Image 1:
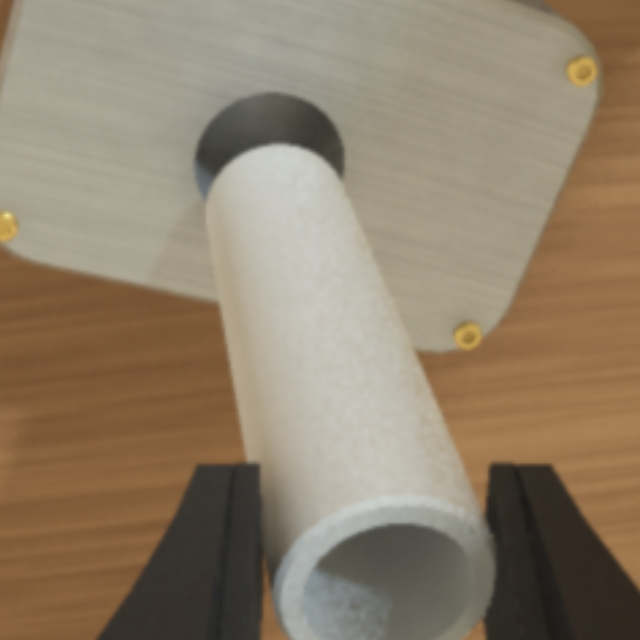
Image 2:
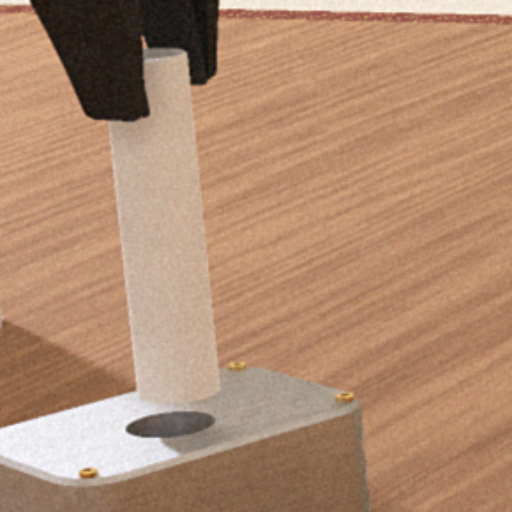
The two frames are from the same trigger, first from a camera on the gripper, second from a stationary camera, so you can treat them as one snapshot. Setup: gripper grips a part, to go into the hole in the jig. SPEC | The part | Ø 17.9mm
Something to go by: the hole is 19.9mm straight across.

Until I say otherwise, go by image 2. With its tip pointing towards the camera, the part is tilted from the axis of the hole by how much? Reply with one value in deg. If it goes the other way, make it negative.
1

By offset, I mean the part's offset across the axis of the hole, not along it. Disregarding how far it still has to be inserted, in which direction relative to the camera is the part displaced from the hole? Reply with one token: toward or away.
toward
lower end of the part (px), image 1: [276, 211]
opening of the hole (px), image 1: [269, 164]
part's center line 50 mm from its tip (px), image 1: [339, 425]
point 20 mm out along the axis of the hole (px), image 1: [286, 225]
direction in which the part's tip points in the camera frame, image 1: [-0.15, -0.57, 0.81]
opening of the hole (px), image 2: [170, 424]
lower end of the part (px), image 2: [179, 392]
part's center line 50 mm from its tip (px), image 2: [155, 166]
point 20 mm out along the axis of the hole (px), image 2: [160, 336]
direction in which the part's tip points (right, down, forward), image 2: [0.05, 0.95, 0.32]
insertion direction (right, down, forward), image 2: [0.06, 0.94, 0.33]
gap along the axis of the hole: 7.7 mm
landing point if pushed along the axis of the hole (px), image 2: [183, 425]
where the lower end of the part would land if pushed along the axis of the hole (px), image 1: [270, 188]
